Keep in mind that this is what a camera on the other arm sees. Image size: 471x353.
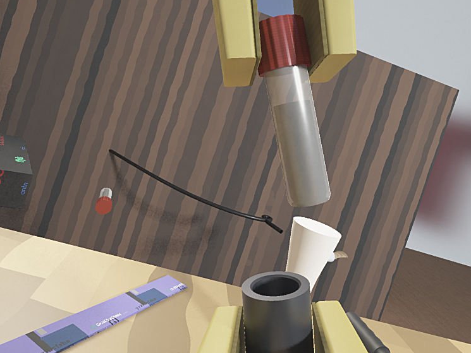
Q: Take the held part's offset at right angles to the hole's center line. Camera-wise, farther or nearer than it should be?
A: Farther
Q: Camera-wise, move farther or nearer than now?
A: Nearer
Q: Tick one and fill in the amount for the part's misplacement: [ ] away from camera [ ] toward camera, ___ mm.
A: Away from camera, 2.0 mm
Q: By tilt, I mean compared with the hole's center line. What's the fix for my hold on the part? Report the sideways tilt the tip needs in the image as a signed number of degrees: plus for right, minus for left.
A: -7°
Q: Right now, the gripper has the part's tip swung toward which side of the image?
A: Right
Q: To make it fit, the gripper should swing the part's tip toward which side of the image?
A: Left
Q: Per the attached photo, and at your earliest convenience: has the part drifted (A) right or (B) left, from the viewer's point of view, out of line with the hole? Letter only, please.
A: A
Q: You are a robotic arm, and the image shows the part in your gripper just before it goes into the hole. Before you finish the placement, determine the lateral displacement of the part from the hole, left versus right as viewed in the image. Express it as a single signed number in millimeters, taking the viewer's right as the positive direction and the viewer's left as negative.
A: +9.5 mm
